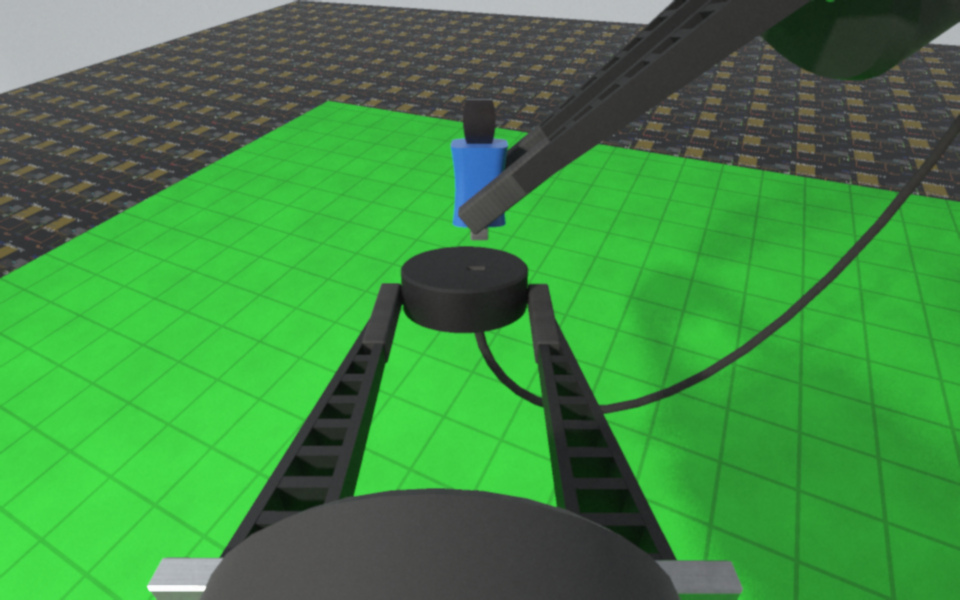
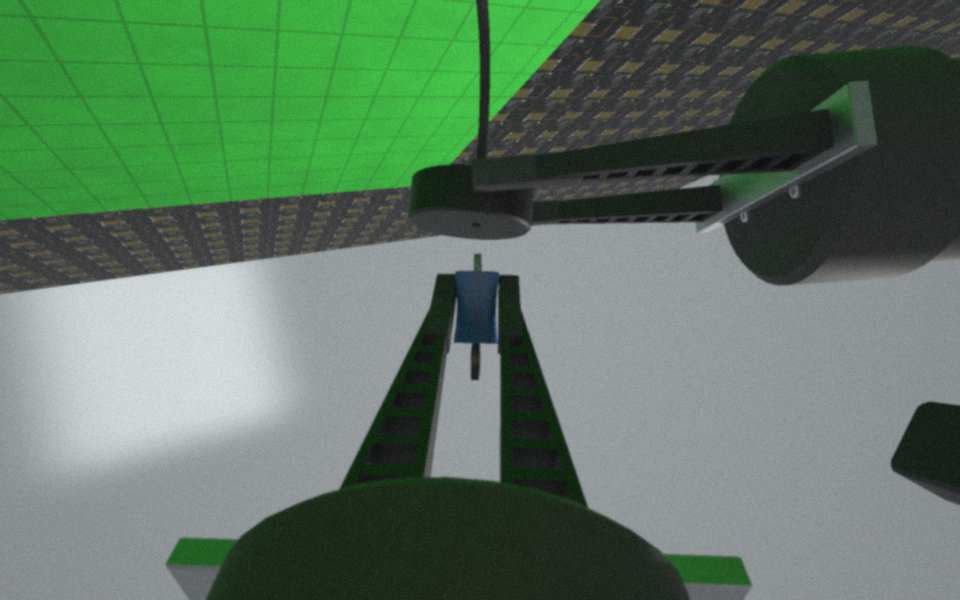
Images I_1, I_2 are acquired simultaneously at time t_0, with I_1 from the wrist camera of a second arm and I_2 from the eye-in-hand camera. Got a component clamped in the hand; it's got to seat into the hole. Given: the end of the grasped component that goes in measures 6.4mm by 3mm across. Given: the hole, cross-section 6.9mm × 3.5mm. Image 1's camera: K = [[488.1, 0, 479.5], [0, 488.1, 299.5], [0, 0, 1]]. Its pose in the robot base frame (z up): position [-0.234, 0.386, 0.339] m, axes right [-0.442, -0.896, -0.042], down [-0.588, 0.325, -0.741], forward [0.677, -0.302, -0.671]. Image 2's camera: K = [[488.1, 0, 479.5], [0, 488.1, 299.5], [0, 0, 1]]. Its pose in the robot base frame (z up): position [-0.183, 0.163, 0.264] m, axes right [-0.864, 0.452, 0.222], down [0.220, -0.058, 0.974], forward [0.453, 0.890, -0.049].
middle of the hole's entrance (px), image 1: [475, 268]
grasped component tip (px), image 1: [479, 238]
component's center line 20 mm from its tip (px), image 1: [479, 183]
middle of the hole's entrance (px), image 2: [476, 224]
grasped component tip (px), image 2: [478, 255]
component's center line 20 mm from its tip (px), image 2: [476, 308]
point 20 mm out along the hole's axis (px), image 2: [471, 276]
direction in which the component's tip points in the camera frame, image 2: [0.02, -1.00, 0.09]
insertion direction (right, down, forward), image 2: [0.08, -0.99, 0.08]
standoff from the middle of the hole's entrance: 11.8 mm
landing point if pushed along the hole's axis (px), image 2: [480, 224]
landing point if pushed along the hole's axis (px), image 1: [479, 269]
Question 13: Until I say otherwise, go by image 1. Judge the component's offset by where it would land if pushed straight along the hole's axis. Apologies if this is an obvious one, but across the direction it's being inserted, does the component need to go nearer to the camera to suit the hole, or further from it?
further
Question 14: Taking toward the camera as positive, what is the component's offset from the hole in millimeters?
1.8 mm
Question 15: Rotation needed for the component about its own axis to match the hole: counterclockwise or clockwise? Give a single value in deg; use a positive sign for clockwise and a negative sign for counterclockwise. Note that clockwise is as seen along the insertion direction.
0
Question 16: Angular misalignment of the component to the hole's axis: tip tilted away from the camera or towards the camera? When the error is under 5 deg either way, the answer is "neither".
neither
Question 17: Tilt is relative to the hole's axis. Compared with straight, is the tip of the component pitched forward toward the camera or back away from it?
The tip is pitched back away from the camera.
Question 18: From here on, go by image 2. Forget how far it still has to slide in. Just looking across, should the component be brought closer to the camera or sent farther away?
farther away
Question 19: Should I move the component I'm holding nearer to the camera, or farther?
I should move it farther.
